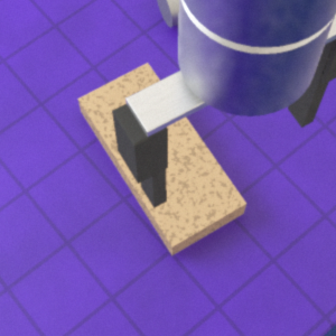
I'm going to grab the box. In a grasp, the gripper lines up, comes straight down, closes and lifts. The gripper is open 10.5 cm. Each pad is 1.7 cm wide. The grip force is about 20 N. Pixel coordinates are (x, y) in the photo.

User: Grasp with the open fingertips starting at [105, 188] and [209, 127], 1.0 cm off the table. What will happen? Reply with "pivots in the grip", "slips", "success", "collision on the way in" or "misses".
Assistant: success
